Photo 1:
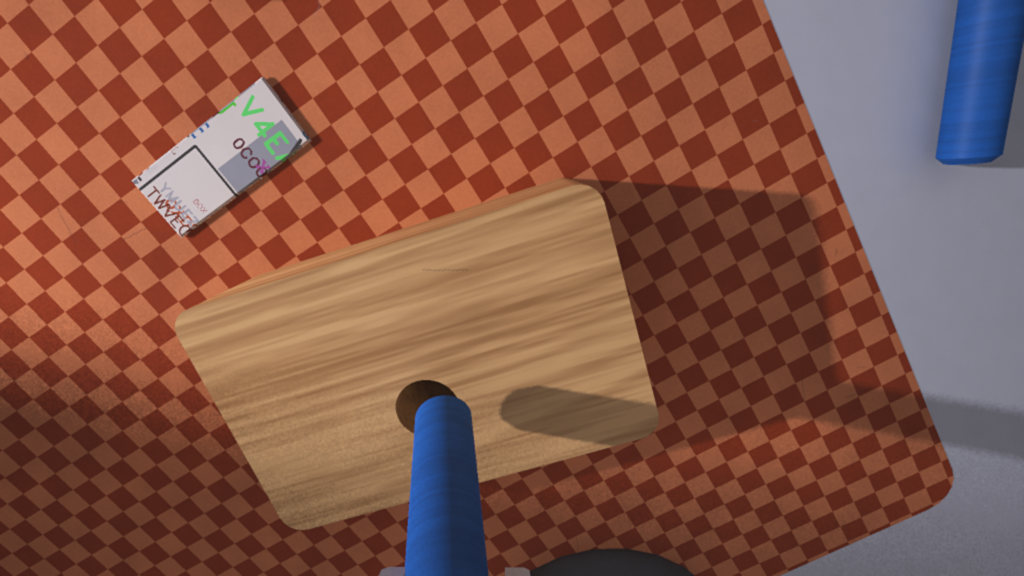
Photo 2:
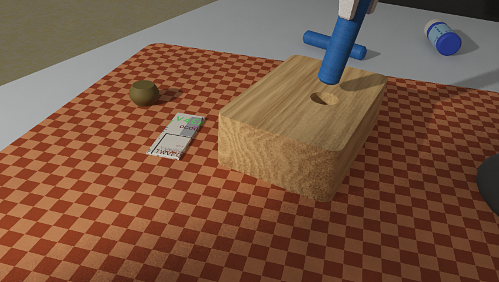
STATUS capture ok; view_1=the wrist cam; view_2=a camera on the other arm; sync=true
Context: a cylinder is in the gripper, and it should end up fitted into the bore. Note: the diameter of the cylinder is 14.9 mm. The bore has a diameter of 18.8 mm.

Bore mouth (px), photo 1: [427, 408]
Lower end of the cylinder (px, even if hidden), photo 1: [443, 413]
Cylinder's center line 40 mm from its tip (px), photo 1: [446, 549]
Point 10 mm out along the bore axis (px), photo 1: [421, 428]
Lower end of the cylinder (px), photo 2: [327, 81]
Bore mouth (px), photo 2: [324, 98]
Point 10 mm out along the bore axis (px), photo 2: [326, 84]
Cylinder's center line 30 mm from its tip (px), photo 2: [343, 38]
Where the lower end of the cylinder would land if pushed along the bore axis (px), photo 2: [325, 93]
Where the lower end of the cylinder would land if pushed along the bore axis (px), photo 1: [447, 396]
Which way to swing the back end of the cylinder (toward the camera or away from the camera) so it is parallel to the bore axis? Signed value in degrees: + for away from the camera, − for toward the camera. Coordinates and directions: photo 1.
-4.0
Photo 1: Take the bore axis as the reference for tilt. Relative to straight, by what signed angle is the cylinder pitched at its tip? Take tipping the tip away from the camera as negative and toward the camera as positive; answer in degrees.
+4.0°
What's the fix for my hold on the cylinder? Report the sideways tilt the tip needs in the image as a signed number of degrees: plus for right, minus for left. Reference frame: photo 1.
9.8°
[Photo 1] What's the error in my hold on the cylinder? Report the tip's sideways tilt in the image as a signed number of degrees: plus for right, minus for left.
-9.8°
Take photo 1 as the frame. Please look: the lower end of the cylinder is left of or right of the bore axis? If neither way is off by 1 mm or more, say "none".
Right
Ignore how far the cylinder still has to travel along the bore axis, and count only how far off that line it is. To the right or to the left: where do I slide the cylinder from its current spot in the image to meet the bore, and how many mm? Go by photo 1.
To the left, 4.6 mm
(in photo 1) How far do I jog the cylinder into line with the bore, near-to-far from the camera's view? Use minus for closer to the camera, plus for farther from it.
+5.4 mm
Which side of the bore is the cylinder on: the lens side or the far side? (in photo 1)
the lens side
